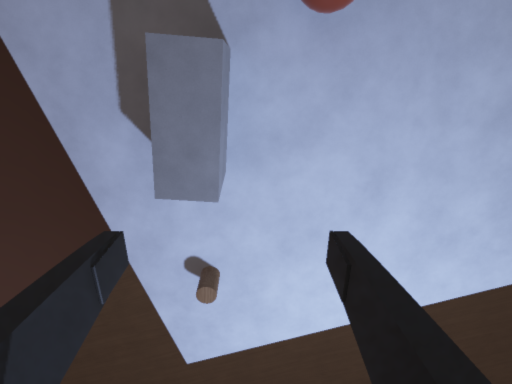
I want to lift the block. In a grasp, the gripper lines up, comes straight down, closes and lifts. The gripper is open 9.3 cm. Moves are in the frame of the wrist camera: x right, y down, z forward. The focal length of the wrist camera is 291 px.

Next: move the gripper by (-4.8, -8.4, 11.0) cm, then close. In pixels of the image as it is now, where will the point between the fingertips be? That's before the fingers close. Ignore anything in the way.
(183, 123)

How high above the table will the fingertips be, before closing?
8.9 cm

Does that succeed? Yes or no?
Yes

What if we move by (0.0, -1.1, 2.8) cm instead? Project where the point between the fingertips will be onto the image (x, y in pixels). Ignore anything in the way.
(232, 217)

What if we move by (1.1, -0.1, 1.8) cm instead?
(252, 239)

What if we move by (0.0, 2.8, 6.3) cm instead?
(236, 271)

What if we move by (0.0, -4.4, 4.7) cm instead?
(235, 163)

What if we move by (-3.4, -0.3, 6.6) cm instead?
(187, 225)

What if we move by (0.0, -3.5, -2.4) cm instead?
(221, 167)

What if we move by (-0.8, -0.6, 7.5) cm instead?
(226, 218)

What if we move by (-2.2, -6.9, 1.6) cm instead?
(188, 108)
